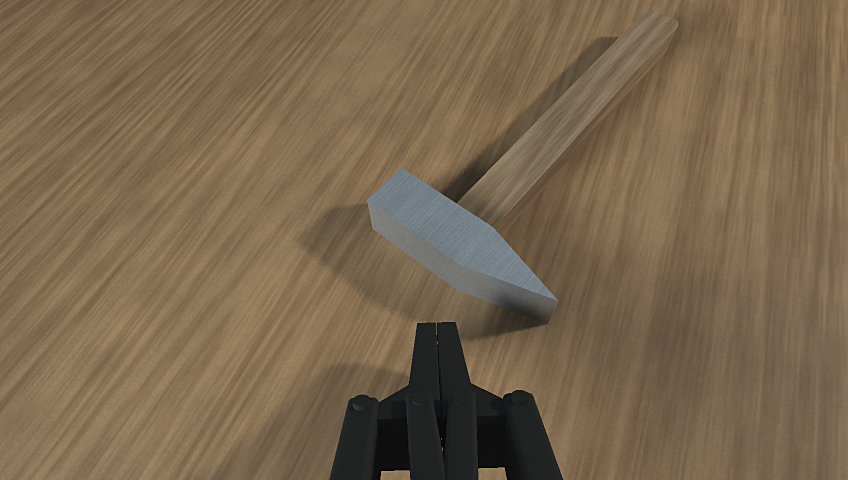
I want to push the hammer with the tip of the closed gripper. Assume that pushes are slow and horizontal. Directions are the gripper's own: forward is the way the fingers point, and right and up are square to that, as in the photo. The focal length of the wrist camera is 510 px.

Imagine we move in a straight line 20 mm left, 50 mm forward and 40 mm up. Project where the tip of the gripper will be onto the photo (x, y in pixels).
[383, 195]

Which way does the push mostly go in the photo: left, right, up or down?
up

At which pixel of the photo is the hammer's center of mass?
[465, 223]

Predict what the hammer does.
It slides, and turns clockwise by about 15° (seen from above).

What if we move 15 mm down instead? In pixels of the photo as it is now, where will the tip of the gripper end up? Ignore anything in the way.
[438, 379]
